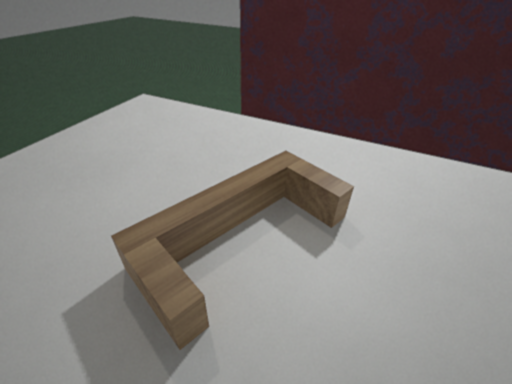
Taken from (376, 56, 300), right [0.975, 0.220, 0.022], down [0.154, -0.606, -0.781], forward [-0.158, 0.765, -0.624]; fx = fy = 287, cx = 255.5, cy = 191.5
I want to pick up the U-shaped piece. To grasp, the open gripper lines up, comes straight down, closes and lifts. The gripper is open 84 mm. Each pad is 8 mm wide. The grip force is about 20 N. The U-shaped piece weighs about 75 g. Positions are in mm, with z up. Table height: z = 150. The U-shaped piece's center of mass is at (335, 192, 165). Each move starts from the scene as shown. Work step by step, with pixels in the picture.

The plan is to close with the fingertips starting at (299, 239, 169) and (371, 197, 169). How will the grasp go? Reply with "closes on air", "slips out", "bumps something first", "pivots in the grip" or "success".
Open fingertips: (208, 166) and (290, 216)
Their height above the table: 19 mm
Way in: clear.
The fingers overlap it by 10 mm from their tips.
Width at the pads: 17 mm
Once gripped, the pads press on it head-on.
Weight: about 75 g
Center of mass: (235, 216), 24 mm horizontally from the middle of where it's gripped
The pads can hold that.
Answer: success

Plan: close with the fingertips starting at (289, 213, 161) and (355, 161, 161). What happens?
Open fingertips: (186, 191) and (255, 262)
Their height above the table: 11 mm
Way in: clear.
The fingers overlap it by 19 mm from their tips.
Width at the pads: 18 mm
Once gripped, the pads press on it about 5° from head-on.
Weight: about 75 g
Center of mass: (235, 216), 16 mm horizontally from the middle of where it's gripped
The pads can hold that.
Answer: It's held firmly, and lifts cleanly.
